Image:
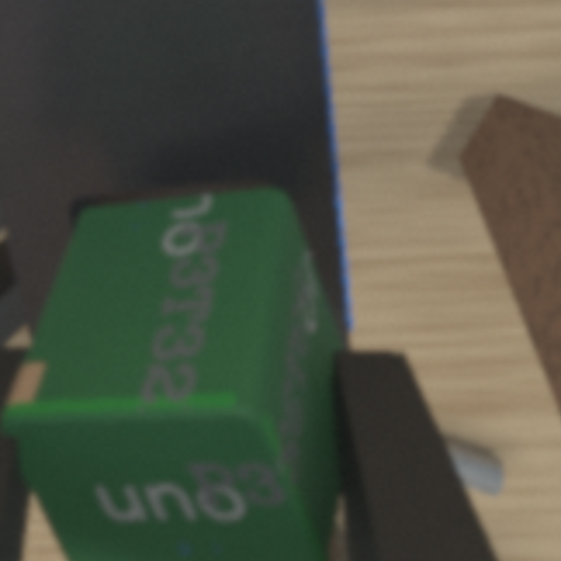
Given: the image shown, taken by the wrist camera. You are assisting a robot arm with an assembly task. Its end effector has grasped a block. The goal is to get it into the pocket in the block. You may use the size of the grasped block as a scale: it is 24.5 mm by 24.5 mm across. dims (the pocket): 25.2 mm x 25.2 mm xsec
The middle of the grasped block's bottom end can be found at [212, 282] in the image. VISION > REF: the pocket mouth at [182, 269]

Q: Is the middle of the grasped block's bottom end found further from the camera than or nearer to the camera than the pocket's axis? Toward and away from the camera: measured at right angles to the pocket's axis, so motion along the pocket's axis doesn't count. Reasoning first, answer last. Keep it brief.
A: Leading end at [212, 282], pocket at [182, 269]
Gap along the axis ≈ 9.3 mm
Pushed straight in, it lands at [210, 217]
Its miss has a component of 52.0 px nearer to the camera
Scale that way ≈ 6.44 px/mm
Offset = 52.0 / 6.44 = 8.1 mm
So: nearer
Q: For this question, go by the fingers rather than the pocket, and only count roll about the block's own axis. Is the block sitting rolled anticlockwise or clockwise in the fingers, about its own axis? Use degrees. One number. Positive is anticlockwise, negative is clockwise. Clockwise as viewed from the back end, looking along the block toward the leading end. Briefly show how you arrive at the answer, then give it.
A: Across its leading end, its midline runs from [116, 290] to [314, 274]
Square in the fingers, that would run from [110, 263] to [318, 302]
So it's rolled about 19° anticlockwise
So: +19
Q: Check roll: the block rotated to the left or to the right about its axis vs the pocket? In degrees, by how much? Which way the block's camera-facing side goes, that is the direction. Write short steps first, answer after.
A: Across its leading end, its midline runs from [116, 290] to [314, 274]
Matched to the pocket, that would run from [111, 274] to [318, 291]
So it's rolled about 12° to the left
So: left, 12 degrees
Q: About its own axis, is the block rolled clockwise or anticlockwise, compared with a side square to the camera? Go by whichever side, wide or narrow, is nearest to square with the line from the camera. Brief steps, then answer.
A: Across its leading end, its midline runs from [116, 290] to [314, 274]
Square to the camera, that would run from [111, 253] to [316, 312]
So it's rolled about 27° anticlockwise
So: anticlockwise
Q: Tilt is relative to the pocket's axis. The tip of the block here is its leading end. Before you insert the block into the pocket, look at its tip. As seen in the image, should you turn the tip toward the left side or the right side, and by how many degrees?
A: The left side, 11 degrees
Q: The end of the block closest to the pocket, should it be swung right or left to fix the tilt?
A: It should be swung left.
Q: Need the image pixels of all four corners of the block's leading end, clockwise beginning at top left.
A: [81, 209], [282, 187], [344, 356], [150, 366]
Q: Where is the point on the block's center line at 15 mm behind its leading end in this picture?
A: [185, 416]
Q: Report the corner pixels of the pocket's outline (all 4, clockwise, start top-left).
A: [66, 197], [273, 177], [292, 336], [98, 354]
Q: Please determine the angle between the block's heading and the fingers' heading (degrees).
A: 11 degrees
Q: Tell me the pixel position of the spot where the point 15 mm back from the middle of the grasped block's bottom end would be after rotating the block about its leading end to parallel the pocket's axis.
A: [215, 416]
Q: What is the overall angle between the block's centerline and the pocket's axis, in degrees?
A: 11 degrees
